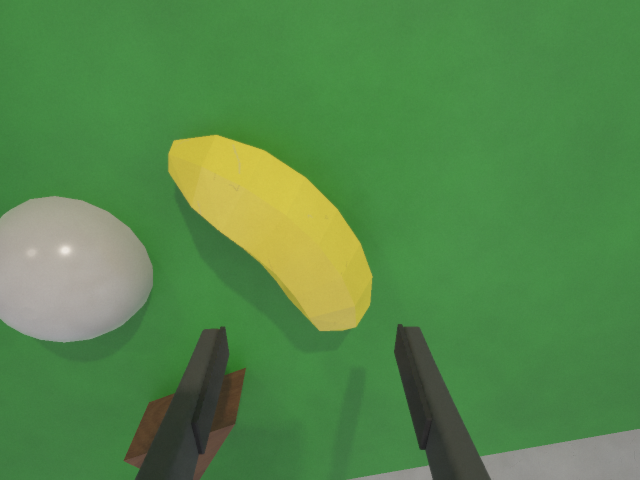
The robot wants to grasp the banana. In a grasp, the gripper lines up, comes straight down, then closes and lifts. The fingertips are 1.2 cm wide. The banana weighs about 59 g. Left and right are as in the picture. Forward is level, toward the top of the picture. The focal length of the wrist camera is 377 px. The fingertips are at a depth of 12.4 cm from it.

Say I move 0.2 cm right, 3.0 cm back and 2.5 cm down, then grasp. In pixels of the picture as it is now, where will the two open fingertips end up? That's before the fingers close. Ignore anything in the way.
[251, 352] and [380, 350]

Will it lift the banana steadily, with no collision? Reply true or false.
false

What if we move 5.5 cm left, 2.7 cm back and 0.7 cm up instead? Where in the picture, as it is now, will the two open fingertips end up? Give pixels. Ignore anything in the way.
[70, 417] and [232, 414]

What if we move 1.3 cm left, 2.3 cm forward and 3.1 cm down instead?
[201, 234] and [350, 233]

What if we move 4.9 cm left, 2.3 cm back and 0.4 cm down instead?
[101, 382] and [253, 379]

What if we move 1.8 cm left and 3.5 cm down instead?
[199, 280] and [334, 278]
